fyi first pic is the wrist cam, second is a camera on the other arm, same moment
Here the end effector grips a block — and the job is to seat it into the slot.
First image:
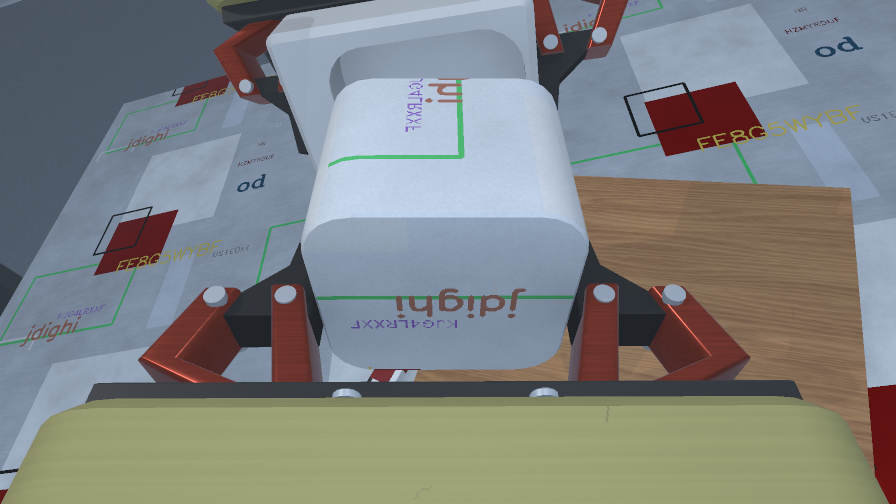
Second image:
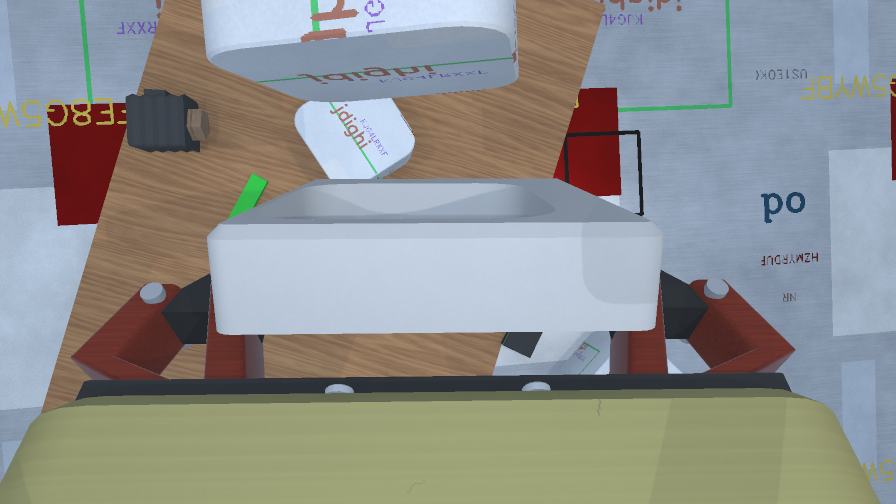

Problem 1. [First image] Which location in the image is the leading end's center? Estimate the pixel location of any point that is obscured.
(444, 169)
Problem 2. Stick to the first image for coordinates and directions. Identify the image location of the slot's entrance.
(435, 131)
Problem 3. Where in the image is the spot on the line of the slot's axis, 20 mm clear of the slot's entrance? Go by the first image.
(430, 164)
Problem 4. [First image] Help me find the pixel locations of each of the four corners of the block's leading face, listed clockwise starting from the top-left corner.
(329, 79), (559, 79), (532, 237), (357, 237)
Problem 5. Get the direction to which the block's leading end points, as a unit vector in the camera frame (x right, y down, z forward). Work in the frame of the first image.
[-0.01, -0.75, 0.66]
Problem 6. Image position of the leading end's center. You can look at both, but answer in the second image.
(383, 73)
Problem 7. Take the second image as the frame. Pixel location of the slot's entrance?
(411, 197)
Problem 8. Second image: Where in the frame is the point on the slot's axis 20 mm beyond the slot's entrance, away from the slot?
(409, 108)
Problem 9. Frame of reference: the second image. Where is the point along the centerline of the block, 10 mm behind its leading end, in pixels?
(380, 26)
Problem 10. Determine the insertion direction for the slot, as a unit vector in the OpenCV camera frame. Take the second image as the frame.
[0.00, 0.97, 0.23]
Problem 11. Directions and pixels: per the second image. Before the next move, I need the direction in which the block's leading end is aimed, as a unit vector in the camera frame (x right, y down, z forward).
[0.05, 0.99, 0.10]
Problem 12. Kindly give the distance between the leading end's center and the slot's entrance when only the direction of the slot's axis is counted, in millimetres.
27.3 mm
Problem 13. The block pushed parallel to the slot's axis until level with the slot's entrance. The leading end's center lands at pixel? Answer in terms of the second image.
(387, 198)
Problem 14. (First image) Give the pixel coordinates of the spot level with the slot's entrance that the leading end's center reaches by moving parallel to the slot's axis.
(450, 122)
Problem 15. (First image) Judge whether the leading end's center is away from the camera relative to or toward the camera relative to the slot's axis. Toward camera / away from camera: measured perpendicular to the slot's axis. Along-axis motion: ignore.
toward
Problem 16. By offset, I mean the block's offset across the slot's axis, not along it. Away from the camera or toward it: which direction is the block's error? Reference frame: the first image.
Toward the camera.
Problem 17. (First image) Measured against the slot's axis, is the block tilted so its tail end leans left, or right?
right
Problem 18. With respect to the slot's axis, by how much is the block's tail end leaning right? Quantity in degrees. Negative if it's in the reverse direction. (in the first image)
5
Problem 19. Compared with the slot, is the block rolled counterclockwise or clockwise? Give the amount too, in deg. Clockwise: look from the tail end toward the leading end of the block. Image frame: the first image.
clockwise, 10°
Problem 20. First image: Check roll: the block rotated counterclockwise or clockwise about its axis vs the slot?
clockwise
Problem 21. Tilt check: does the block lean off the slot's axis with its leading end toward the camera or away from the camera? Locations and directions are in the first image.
toward
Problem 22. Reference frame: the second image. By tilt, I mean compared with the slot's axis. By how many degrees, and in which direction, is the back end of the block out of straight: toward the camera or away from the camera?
8°, away from the camera
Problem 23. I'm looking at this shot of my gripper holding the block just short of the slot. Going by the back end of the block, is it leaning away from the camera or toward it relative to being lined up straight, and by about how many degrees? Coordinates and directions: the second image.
Away from the camera, 8°
